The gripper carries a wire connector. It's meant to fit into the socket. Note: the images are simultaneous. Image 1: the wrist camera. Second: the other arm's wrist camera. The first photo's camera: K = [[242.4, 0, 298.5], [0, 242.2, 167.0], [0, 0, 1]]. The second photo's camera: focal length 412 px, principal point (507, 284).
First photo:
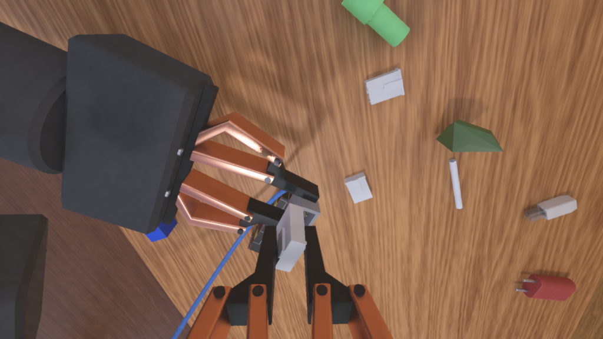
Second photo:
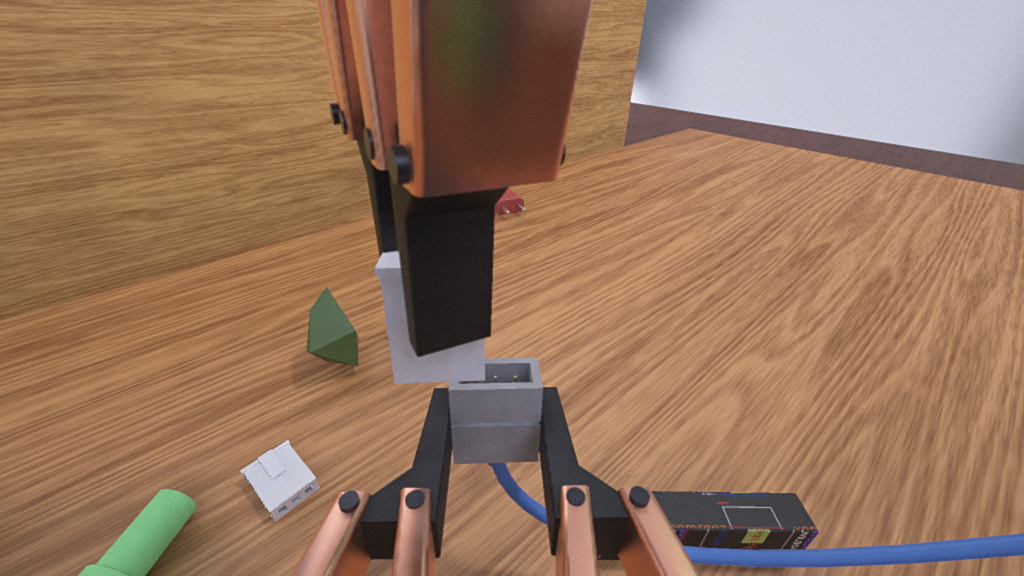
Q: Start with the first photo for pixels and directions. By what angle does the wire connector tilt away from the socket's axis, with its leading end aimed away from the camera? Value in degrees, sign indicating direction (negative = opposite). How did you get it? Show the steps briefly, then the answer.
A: If it were straight, the wire connector would be seen about 42° from end-on
It's seen about 42° from end-on
Its back end leans 42 - 42 = 0°
Final answer: 0

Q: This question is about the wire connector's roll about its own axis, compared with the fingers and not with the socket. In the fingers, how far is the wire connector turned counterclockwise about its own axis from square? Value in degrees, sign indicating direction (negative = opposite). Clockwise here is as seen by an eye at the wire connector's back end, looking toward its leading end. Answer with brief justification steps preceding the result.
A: Across its leading end, its midline runs from (282, 215) to (295, 219)
Square in the fingers, that would run from (282, 217) to (295, 216)
So it's rolled about 23° clockwise
Final answer: -23

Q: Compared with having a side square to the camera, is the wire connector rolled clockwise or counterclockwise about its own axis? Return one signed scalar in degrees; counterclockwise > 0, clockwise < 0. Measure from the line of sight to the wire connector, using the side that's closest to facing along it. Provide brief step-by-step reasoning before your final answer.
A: Across its leading end, its midline runs from (282, 215) to (295, 219)
Square to the camera, that would run from (282, 217) to (295, 216)
So it's rolled about 25° clockwise
Final answer: -25

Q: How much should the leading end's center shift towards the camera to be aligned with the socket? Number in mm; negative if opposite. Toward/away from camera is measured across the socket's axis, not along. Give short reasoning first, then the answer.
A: The first photo: leading end at (289, 217), socket at (302, 223)
The second photo: leading end at (441, 371), socket at (495, 372)
Let g be the gap along the axis, d the offset away from the first photo's camera, and s the offset to the right in the first photo
s ≈ -8.9 mm
In the first photo it looks -4.5 mm out along the axis: 0.69 g + 0.72 d + 0.03 s = -4.5
In the second photo it looks -13.1 mm across the axis (right is positive): 0.87 d - 0.49 s = -13.1
Solving: g = 14.8 mm, d = -20.1 mm
Final answer: -20.1

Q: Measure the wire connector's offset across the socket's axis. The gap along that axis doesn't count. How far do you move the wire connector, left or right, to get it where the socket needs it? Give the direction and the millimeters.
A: 8.9 mm right

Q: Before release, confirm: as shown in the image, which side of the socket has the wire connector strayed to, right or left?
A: Left
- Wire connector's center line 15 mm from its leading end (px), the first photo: (289, 235)
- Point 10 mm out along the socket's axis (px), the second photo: (495, 345)
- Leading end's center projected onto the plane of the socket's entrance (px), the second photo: (445, 417)
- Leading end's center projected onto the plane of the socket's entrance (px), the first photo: (288, 201)

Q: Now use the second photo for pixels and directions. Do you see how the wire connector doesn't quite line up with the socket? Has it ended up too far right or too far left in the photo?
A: It's ended up too far left.

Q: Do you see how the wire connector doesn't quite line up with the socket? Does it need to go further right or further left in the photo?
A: It needs to go further right.
